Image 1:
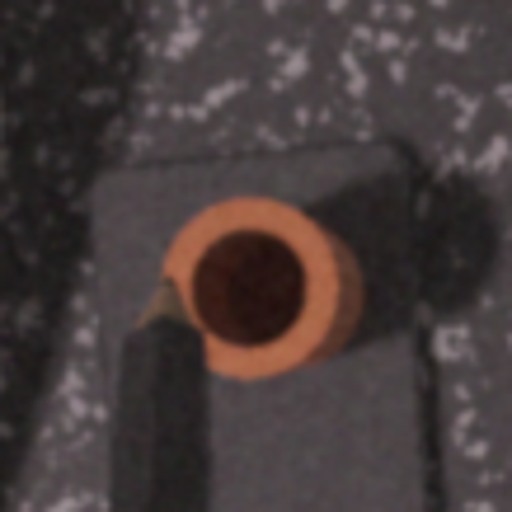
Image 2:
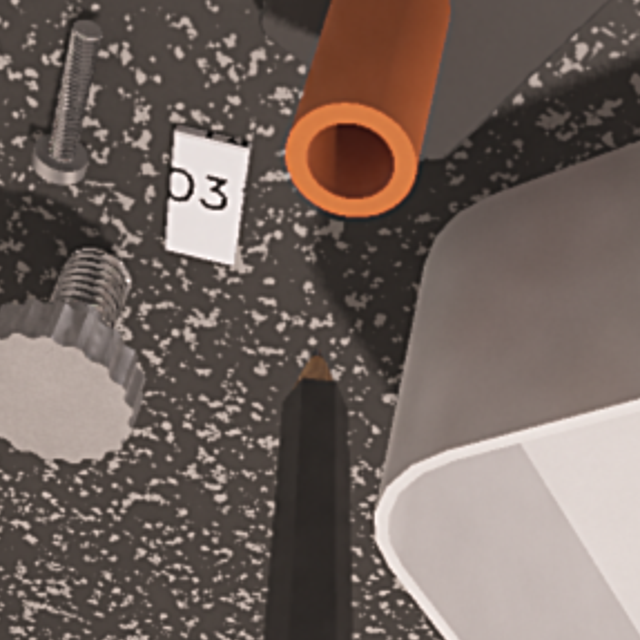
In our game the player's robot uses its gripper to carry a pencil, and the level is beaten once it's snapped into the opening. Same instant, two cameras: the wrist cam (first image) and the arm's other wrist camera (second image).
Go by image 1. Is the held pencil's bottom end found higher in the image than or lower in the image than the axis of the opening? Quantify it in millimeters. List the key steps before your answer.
Leading end at (169, 279), opening at (248, 288)
Gap along the axis ≈ 42.4 mm
Pushed straight in, it lands at (225, 288)
Its miss has a component of 0.2 px toward the top of the picture
Scale that way ≈ 8.38 px/mm
Offset = 0.2 / 8.38 = 0.0 mm
=> 0.0 mm
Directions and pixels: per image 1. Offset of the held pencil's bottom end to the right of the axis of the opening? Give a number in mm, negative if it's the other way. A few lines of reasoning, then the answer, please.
Leading end at (169, 279), opening at (248, 288)
Gap along the axis ≈ 42.4 mm
Pushed straight in, it lands at (225, 288)
Its miss has a component of 23.0 px left
Scale that way ≈ 8.21 px/mm
Offset = 23.0 / 8.21 = 2.8 mm
=> -2.8
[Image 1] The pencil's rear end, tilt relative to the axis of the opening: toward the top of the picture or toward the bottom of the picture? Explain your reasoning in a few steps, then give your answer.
Leading end at (169, 279)
30 mm back along its center line: (165, 404)
If it were straight, that would be at (112, 270)
The difference has a component of 133.8 px toward the bottom of the picture
At about 11.62 px/mm, that's 133.8 / 11.62 = 11.5 mm
Its rear end leans asin(11.5 / 30) = 23° that way, so its leading end points toward the top of the picture
=> Down
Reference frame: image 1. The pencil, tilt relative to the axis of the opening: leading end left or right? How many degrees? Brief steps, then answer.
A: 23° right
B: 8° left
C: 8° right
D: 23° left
Leading end at (169, 279)
30 mm back along its center line: (165, 404)
If it were straight, that would be at (112, 270)
The difference has a component of 47.1 px right
At about 11.33 px/mm, that's 47.1 / 11.33 = 4.2 mm
Its rear end leans asin(4.2 / 30) = 8° that way, so its leading end points left
=> B
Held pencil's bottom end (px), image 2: (317, 352)
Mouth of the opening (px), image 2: (350, 161)
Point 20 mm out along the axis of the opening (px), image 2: (329, 241)
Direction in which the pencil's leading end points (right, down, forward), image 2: [0.03, -0.51, 0.86]
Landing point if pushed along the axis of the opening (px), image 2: (362, 173)
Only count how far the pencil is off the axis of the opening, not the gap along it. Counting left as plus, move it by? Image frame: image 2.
2.4 mm
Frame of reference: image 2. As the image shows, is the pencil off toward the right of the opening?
Yes
